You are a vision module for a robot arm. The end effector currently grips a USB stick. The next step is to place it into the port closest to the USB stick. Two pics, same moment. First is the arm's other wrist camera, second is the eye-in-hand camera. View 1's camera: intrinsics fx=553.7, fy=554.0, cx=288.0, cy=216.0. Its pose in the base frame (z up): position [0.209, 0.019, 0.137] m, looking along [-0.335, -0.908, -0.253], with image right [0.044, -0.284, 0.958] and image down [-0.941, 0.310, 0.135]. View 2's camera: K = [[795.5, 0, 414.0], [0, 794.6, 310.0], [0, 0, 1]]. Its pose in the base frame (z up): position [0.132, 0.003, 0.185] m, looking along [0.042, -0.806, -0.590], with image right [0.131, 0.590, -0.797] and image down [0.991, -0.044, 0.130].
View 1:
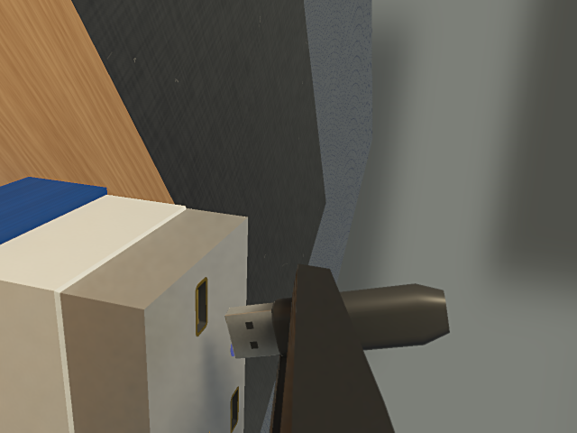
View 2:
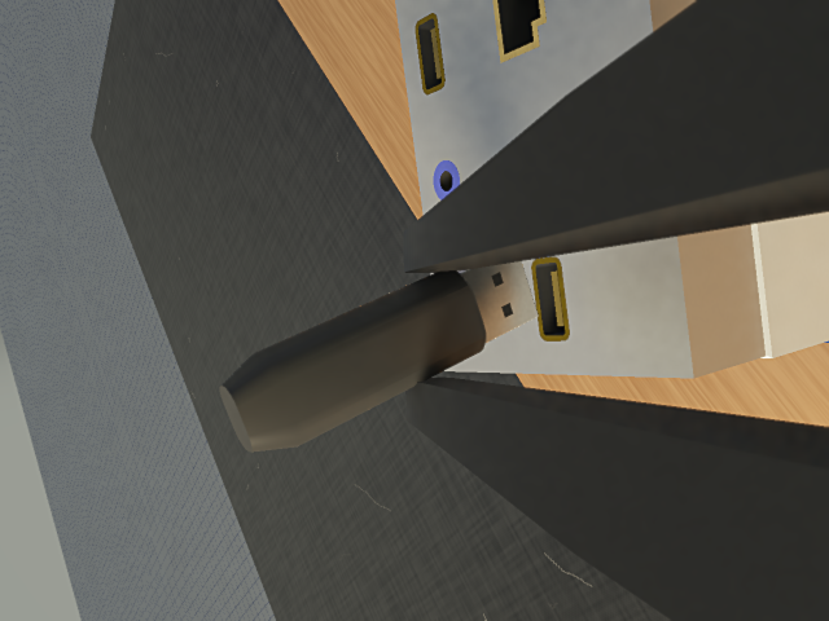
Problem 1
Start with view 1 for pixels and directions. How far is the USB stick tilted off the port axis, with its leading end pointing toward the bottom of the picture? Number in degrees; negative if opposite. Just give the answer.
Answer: +16
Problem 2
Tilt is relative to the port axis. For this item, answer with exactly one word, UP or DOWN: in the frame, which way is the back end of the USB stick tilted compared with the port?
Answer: UP
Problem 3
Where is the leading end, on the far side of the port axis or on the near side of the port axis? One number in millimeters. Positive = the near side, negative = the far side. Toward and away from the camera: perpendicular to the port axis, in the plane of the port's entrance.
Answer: +0.5
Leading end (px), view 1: (232, 333)
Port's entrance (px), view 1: (201, 306)
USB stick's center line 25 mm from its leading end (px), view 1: (331, 323)
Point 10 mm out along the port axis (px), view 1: (238, 313)
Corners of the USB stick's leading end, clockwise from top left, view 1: (229, 307), (239, 349), (234, 359), (224, 315)
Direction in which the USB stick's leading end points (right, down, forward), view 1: [-0.97, 0.14, 0.21]
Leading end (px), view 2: (520, 282)
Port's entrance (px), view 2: (550, 299)
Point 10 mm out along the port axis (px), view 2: (508, 306)
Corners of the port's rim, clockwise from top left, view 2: (535, 264), (556, 262), (566, 335), (543, 335)
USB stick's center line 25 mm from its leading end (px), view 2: (396, 341)
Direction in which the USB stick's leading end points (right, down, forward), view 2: [0.81, -0.37, 0.46]
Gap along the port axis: 9.5 mm
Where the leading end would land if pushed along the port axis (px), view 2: (560, 276)
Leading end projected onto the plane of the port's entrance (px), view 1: (196, 325)
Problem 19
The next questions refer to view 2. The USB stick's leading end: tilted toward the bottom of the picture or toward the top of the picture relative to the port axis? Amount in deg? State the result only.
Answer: 14 degrees up
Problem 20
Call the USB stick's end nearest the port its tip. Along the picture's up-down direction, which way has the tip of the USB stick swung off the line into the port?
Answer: Upward
